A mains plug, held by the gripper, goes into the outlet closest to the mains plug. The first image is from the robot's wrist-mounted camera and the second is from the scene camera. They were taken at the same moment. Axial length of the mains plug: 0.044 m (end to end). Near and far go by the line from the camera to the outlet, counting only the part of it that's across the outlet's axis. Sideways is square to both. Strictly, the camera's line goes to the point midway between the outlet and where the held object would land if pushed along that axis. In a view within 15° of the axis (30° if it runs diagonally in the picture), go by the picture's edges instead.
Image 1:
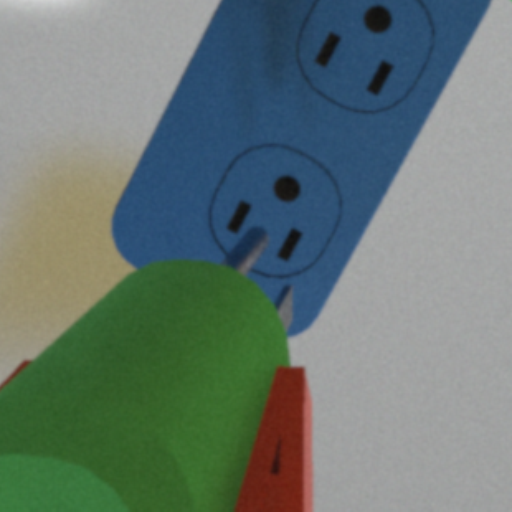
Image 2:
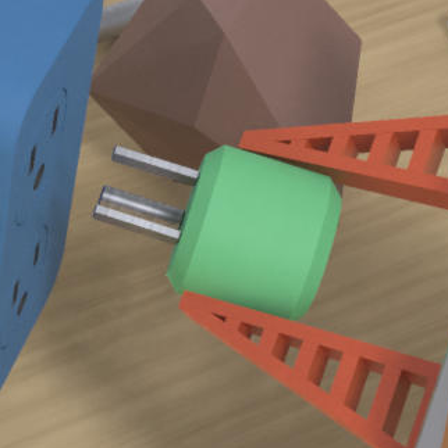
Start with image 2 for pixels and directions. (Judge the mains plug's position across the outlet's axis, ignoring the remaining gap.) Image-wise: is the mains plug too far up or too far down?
Too far down

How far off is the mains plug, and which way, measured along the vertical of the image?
2 mm toward the bottom

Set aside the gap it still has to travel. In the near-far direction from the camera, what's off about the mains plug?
It's too near the camera.

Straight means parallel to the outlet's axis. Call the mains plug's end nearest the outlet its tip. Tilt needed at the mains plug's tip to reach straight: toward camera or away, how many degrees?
Away, 7.4°

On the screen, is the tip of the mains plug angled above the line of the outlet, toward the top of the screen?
No

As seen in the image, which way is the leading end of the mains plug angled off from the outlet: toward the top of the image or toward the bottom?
bottom
